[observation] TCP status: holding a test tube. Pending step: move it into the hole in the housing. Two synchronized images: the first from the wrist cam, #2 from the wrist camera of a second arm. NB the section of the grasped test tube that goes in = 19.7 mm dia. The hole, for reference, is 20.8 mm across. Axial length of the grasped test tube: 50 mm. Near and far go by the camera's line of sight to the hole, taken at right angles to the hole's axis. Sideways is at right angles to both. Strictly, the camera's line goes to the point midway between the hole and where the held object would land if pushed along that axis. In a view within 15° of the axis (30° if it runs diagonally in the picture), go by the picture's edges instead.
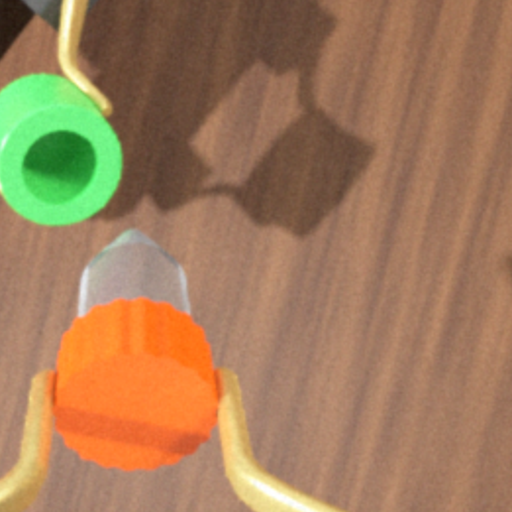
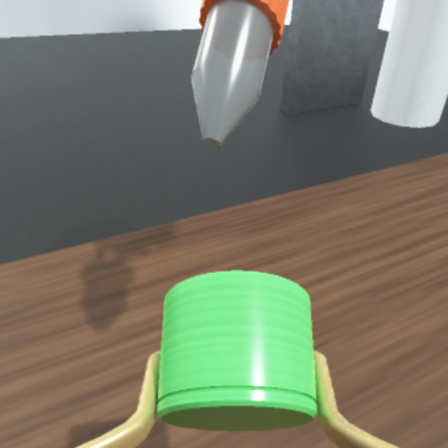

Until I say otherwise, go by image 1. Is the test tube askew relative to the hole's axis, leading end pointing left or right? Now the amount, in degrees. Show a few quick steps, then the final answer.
Leading end at (133, 239)
50 mm back along its center line: (135, 414)
If it were straight, that would be at (228, 399)
The difference has a component of 87.7 px left
At about 6.71 px/mm, that's 87.7 / 6.71 = 13.1 mm
Its rear end leans asin(13.1 / 50) = 15° that way, so its leading end points right
Answer: Right, 15°

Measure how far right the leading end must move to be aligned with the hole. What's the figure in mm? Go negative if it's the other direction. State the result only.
-6.7

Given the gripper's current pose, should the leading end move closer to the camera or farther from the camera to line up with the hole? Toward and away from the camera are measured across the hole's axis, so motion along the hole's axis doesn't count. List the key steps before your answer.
Image 1: leading end at (133, 239), hole at (61, 168)
Image 2: leading end at (211, 143), hole at (237, 304)
Let g be the gap along the axis, d the offset away from image 1's camera, and s the offset to the right in image 1
s ≈ 6.7 mm
In image 1 it looks 18.9 mm out along the axis: 0.43 g + 0.9 d - 0.04 s = 18.9
In image 2 it looks 44.0 mm out along the axis: 0.91 g - 0.38 d - 0.15 s = 44.0
Solving: g = 48.6 mm, d = -1.9 mm
Answer: Farther
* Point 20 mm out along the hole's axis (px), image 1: (78, 202)
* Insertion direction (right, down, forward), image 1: [-0.30, -0.59, 0.75]
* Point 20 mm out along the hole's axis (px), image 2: (237, 230)
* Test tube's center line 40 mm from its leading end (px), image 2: (241, 21)
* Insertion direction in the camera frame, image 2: [0.00, 0.93, -0.38]
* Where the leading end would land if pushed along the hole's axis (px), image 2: (207, 305)
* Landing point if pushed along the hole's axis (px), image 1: (80, 150)
